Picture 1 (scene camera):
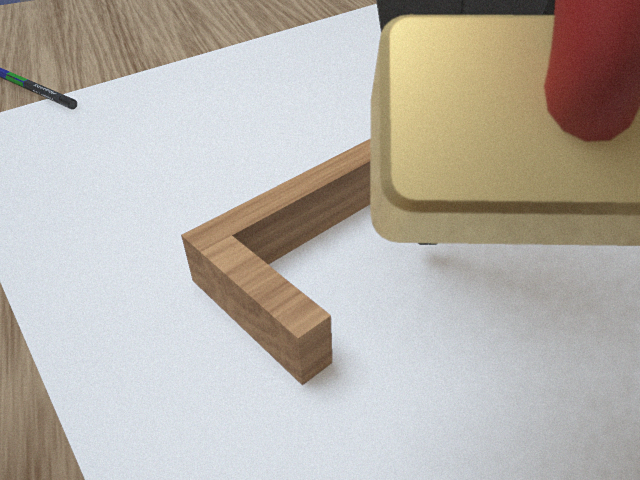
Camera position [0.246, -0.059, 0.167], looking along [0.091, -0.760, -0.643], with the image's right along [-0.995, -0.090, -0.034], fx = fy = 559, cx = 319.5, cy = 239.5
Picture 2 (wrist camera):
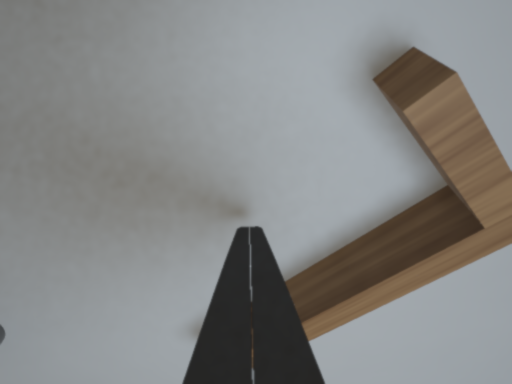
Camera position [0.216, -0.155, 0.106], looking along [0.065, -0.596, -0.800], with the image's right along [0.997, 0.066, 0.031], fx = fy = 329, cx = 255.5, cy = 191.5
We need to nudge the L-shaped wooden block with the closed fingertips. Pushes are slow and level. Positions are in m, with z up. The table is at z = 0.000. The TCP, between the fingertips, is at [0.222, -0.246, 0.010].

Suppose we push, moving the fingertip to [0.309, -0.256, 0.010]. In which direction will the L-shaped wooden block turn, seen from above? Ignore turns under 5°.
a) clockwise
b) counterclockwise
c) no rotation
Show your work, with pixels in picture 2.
The push goes from [249, 231] to [446, 252].
In picture 2, it goes mostly right.
The center of mass is at [352, 263]. Projected to the push's height, it's at [350, 258].
The push's line passes above the center of mass.
Pushing right, above the center of mass, turns it clockwise.
Answer: a

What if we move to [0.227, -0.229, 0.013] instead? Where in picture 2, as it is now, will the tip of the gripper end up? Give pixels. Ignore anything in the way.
[266, 202]

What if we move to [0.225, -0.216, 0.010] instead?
[261, 169]

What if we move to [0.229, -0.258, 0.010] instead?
[265, 252]

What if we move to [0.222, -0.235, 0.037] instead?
[253, 265]
